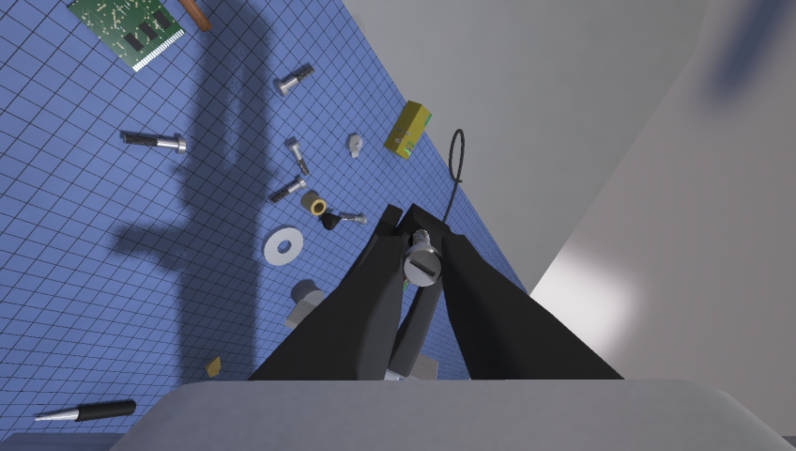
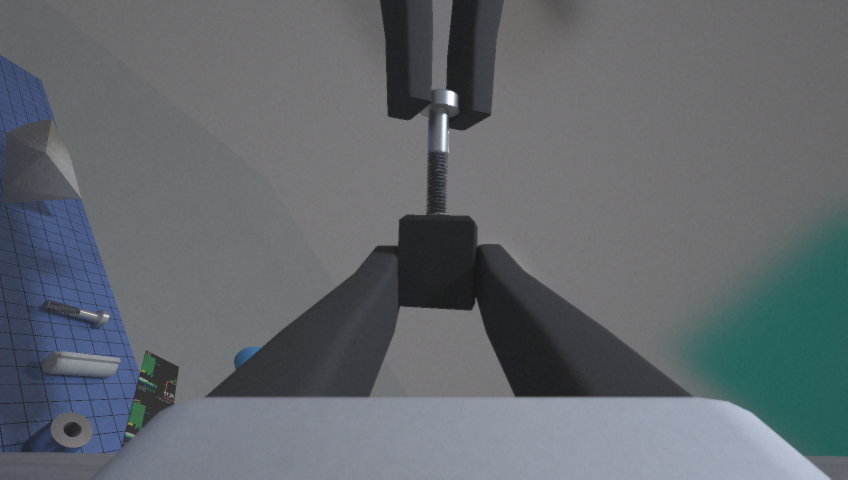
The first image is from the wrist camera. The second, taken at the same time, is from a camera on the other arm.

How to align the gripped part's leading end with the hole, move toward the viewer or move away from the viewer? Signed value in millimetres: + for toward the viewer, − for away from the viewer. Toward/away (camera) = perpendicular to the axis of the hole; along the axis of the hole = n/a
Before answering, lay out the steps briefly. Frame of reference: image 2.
Image 2: leading end at (436, 215), hole at (434, 218)
Image 1: leading end at (421, 237), hole at (416, 242)
Let g be the gap along the axis, d the offset away from image 2's camera, and s the offset to the right in image 2
s ≈ 0.5 mm
In image 2 it looks 1.1 mm out along the axis: 0.99 g - 0.1 d = 1.1
In image 1 it looks -2.7 mm out along the axis: 0.27 g - 0.86 d + 0.42 s = -2.7
Solving: g = 1.5 mm, d = 3.9 mm
Answer: 3.9
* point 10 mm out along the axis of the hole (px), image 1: (417, 248)
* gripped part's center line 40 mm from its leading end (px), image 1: (422, 263)
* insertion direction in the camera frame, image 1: [0.04, -0.23, 0.97]
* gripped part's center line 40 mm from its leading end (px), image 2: (438, 108)
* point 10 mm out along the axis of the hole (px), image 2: (435, 190)
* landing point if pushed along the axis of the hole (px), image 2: (436, 219)
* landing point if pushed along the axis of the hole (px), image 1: (420, 236)
